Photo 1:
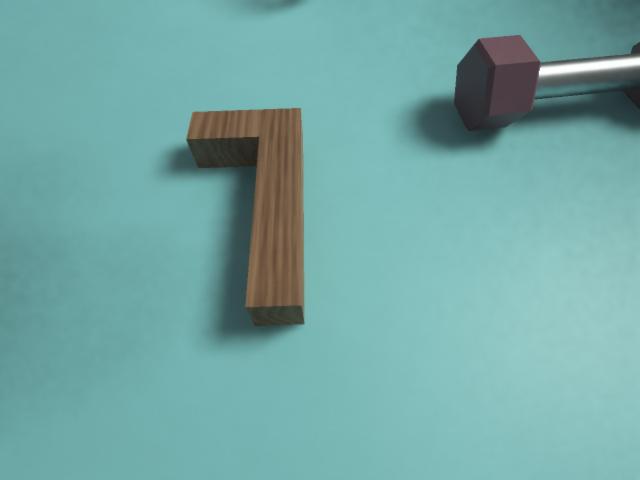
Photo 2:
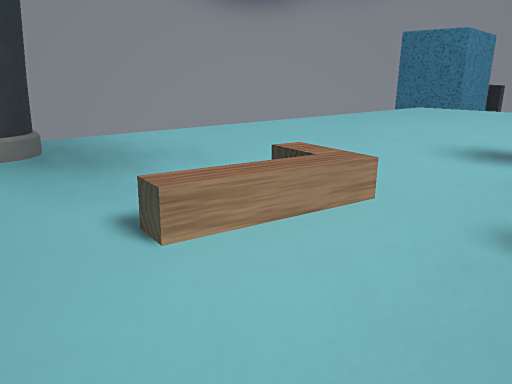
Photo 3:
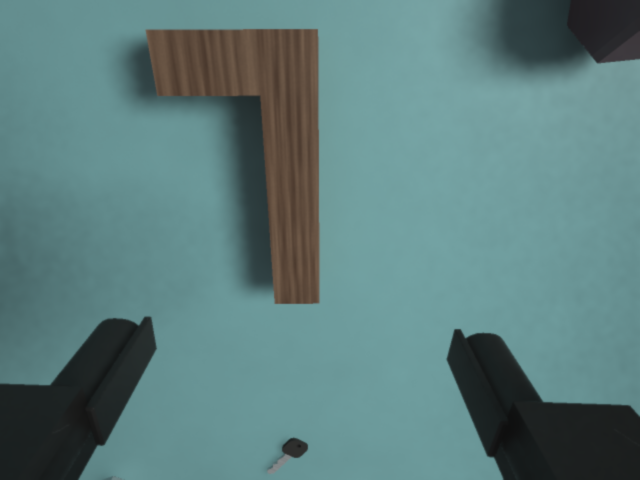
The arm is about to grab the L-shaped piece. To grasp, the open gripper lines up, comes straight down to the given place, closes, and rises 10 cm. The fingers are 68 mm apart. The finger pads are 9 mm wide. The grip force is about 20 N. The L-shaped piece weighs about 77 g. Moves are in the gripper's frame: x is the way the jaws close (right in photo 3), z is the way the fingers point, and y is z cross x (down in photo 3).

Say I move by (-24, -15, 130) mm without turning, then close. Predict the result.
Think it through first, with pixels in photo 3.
Open fingertips: (200, 141) and (332, 148)
Their height above the table: 11 mm
Way in: clear.
The fingers overlap it by 15 mm from their tips.
Width at the pads: 26 mm
Once gripped, the pads press on it head-on.
Weight: about 77 g
Center of mass: (275, 154), 9 mm horizontally from the middle of where it's gripped
The pads can hold that.
Answer: It's held firmly, and lifts cleanly.

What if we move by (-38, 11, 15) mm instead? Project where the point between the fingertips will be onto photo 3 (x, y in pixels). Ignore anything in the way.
(166, 329)

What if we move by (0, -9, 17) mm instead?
(307, 266)

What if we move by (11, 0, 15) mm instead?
(345, 301)

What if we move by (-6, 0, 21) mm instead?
(284, 285)
